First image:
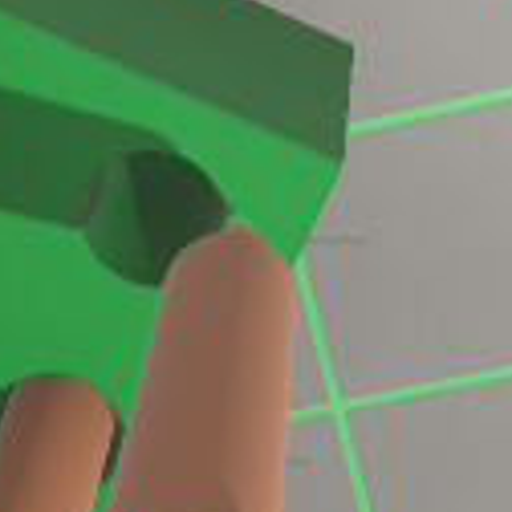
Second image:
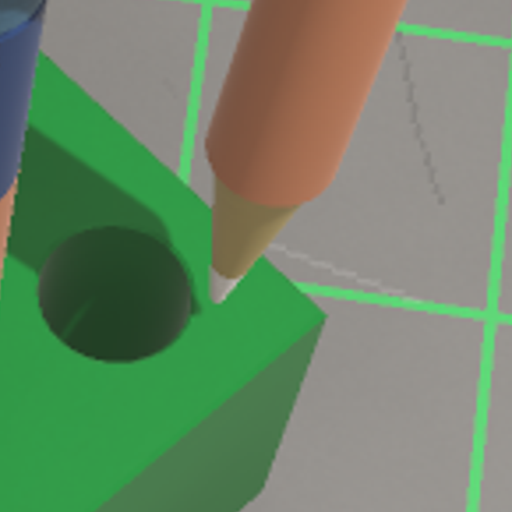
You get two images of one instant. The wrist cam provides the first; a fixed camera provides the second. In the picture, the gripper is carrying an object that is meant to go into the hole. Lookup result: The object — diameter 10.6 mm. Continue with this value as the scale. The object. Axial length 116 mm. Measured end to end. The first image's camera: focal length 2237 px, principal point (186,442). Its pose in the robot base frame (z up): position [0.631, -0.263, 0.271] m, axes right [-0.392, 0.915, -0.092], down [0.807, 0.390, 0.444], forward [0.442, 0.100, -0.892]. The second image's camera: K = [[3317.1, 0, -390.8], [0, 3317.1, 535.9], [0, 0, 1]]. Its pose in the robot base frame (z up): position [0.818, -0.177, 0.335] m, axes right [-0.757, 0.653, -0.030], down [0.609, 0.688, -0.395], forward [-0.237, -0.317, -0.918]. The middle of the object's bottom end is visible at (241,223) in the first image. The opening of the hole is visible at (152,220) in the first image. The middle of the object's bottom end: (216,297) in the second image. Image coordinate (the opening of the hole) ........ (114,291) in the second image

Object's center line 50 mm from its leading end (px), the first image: (209,415)
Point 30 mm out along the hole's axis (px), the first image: (112,355)
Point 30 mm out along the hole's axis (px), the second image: (157,112)
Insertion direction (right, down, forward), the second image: [0.03, 0.39, 0.92]
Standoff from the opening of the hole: 0.0034 m
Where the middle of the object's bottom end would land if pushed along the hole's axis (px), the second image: (211,316)
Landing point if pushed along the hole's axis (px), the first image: (243,209)

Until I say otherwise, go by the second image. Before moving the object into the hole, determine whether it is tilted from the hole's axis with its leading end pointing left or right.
Left

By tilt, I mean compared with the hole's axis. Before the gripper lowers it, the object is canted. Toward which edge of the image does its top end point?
Right

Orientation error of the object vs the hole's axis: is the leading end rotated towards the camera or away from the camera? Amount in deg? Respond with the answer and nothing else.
Towards, 5.4°

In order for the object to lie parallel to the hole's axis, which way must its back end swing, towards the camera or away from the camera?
Towards

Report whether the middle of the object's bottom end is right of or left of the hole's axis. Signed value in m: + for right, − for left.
0.0085

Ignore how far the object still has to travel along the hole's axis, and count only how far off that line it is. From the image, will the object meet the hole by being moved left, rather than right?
Yes

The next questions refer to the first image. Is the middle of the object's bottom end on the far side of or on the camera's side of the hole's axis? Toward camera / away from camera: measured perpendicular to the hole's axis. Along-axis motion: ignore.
Camera's side

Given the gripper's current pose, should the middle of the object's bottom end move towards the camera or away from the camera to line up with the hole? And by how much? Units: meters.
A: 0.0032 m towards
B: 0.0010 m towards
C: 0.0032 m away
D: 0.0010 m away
C
